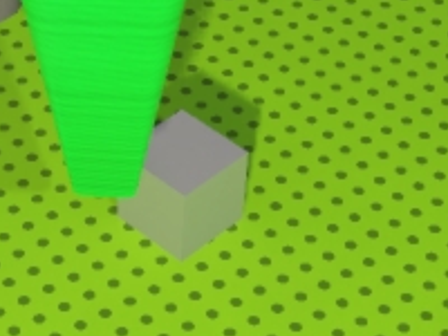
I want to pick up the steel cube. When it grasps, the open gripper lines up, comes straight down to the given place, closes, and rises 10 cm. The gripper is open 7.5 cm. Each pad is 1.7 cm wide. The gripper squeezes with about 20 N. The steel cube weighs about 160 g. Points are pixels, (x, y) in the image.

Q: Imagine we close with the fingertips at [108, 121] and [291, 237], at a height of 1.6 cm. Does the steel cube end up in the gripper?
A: Yes.
